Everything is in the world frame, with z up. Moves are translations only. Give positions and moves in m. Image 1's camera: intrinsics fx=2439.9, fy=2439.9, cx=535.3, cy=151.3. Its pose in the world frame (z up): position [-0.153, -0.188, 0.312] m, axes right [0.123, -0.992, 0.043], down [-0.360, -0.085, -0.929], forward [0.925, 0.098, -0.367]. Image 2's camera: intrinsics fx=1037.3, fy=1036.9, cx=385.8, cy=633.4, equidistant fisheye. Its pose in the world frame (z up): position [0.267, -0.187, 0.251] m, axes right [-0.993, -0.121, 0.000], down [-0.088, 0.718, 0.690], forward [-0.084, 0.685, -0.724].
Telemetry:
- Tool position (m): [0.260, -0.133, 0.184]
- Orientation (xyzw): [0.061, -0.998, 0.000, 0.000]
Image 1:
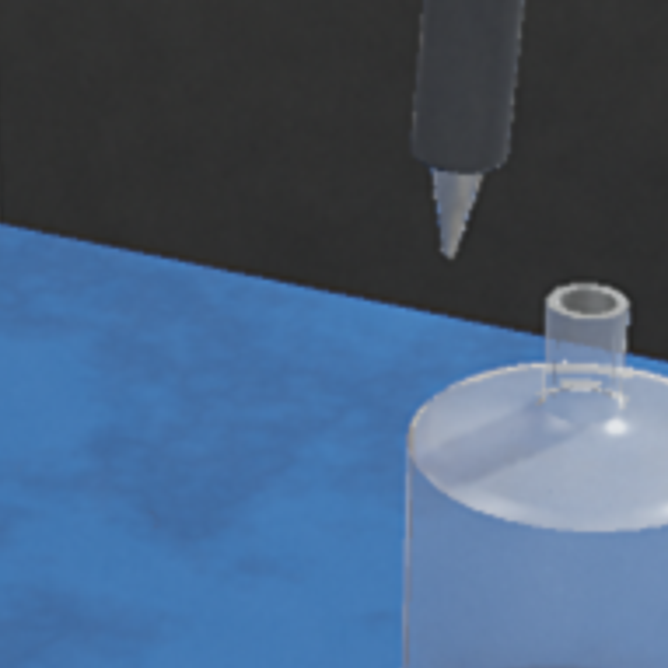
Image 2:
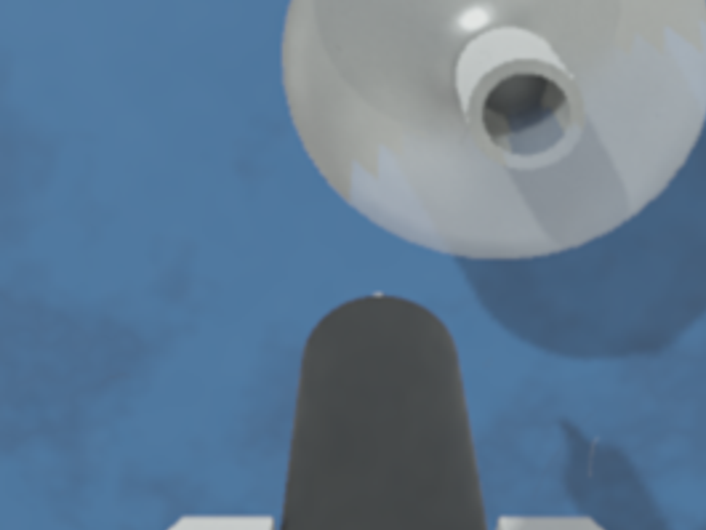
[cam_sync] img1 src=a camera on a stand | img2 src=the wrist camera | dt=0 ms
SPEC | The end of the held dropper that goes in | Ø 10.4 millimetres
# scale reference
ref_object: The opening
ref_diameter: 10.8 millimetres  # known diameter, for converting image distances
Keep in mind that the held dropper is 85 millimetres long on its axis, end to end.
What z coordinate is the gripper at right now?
0.184
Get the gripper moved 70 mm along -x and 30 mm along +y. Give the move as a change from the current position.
[-0.070, 0.030, 0.000]
